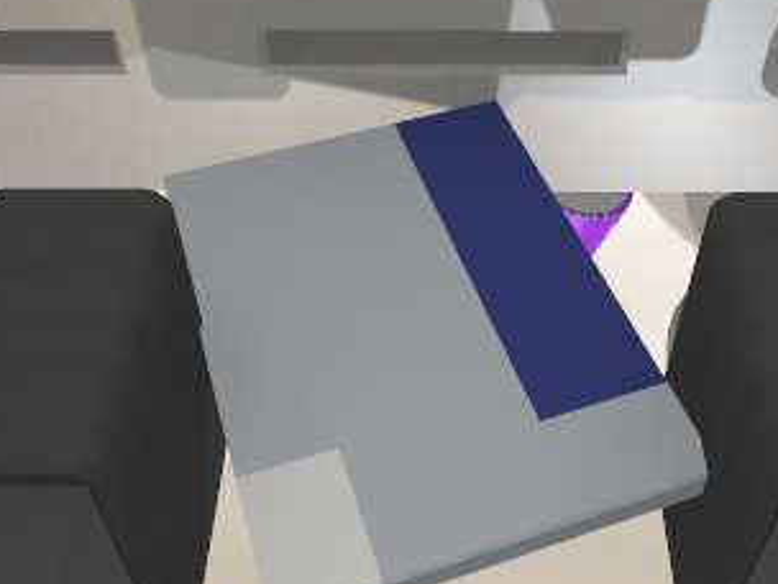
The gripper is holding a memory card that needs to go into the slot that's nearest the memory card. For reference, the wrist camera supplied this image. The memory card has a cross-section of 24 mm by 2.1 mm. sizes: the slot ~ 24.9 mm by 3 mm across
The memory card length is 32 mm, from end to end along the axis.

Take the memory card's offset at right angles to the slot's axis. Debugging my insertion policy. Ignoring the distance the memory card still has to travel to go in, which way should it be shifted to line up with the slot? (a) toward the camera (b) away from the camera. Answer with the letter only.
a

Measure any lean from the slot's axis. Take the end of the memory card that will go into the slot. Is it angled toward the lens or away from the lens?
Away from the lens

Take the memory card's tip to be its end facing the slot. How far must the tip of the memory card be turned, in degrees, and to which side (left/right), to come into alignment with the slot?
19.7 degrees, right

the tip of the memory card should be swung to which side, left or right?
right

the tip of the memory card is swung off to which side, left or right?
left

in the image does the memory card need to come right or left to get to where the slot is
right

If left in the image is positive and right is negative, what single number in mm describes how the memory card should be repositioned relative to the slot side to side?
-7 mm
